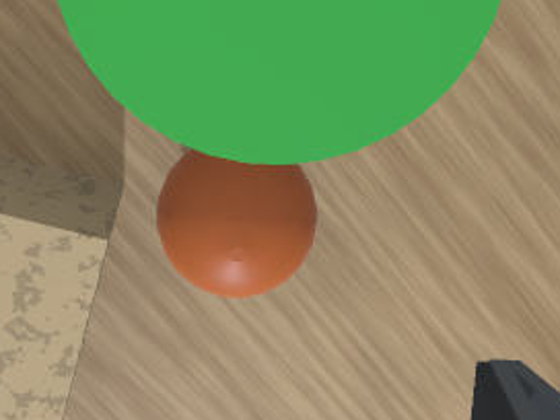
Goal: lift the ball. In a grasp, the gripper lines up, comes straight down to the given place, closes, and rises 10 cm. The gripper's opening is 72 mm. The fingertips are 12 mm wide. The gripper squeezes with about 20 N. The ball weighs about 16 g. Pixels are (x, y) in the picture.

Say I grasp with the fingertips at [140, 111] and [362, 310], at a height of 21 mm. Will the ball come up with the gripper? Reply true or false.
true
